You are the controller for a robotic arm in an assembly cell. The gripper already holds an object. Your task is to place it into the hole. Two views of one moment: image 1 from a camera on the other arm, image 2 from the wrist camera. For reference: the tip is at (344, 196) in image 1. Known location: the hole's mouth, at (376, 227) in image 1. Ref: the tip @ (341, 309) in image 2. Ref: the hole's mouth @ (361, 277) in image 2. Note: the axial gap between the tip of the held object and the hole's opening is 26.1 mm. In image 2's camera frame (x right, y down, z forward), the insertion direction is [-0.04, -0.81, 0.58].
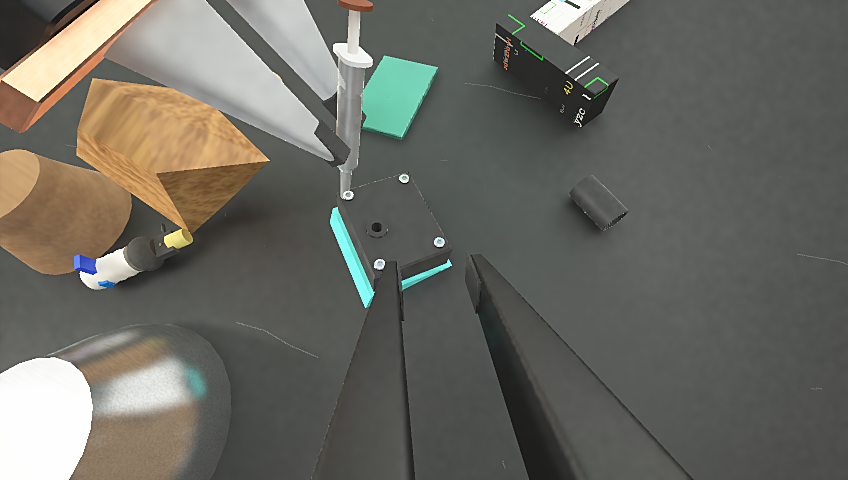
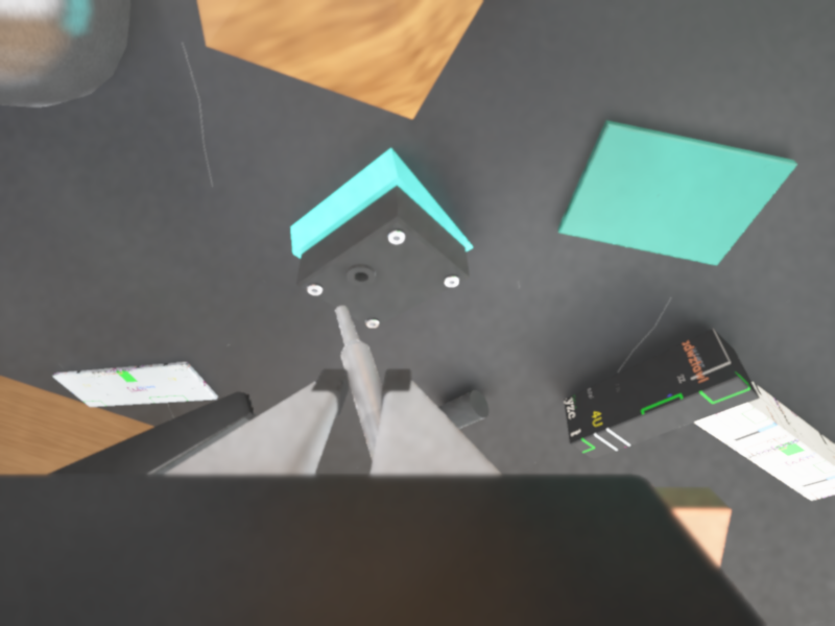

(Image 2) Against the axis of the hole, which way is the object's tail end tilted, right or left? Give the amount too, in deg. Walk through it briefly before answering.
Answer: Tip at (341, 309)
30 mm back along its center line: (366, 385)
If it were straight, that would be at (335, 391)
The difference has a component of 30.6 px right
At about 3.39 px/mm, that's 30.6 / 3.39 = 9.0 mm
Its tail end leans asin(9.0 / 30) = 17° that way, so its tip points left
Final answer: 17° right
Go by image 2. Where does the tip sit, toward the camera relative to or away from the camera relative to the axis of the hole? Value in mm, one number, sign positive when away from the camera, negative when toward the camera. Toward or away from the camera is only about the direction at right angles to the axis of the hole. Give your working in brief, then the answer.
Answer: Image 2: tip at (341, 309), hole at (361, 277)
Image 1: tip at (344, 196), hole at (376, 227)
Let g be the gap along the axis, d the offset away from image 2's camera, and s the offset to the right in image 2
s ≈ -6.3 mm
In image 2 it looks 11.3 mm out along the axis: 0.77 g + 0.64 d + 0.01 s = 11.3
In image 1 it looks -14.8 mm across the axis (right is positive): 0.9 d + 0.43 s = -14.8
Solving: g = 25.9 mm, d = -13.4 mm
Final answer: -13.4
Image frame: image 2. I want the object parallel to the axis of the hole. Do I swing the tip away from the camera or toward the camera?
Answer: Toward
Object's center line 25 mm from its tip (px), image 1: (347, 148)
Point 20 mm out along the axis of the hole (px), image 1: (377, 205)
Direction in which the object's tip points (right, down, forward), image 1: [-0.19, 0.71, 0.67]
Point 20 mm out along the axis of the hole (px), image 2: (359, 318)
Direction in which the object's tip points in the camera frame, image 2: [-0.34, -0.76, 0.55]
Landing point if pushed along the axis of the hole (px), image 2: (345, 252)
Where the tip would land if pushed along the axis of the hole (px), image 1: (348, 226)
